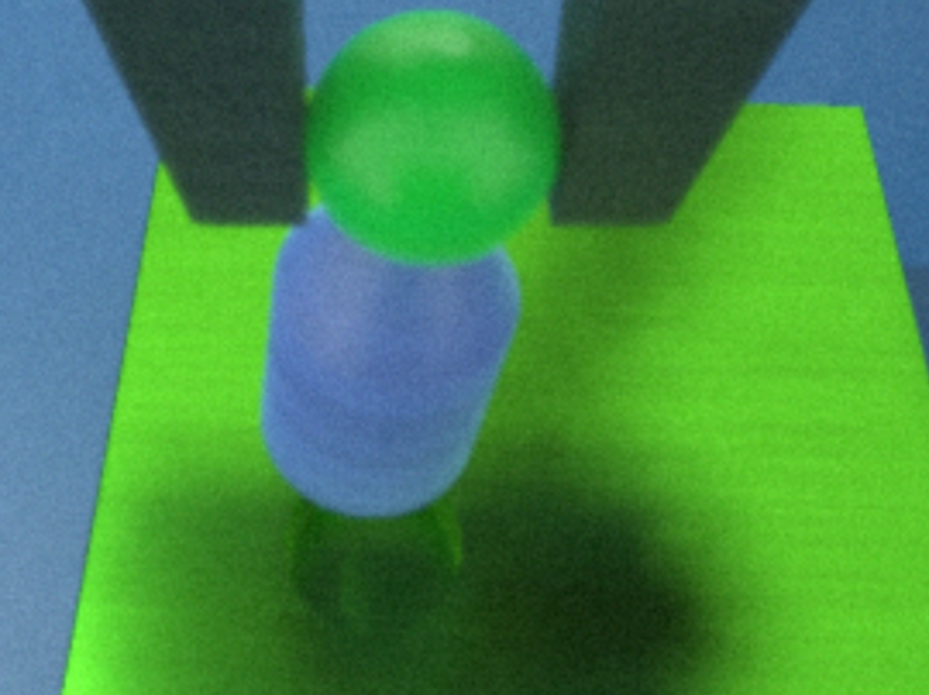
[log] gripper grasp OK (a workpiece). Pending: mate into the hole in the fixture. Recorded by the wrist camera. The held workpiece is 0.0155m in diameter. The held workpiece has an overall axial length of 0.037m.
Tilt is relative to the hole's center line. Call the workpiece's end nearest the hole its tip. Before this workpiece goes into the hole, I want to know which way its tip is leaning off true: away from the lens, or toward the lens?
Toward the lens
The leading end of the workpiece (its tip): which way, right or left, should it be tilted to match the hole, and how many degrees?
Right, 7°
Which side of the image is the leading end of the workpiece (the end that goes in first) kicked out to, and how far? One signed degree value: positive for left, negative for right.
7°
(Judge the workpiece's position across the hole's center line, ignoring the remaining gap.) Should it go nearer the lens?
Yes
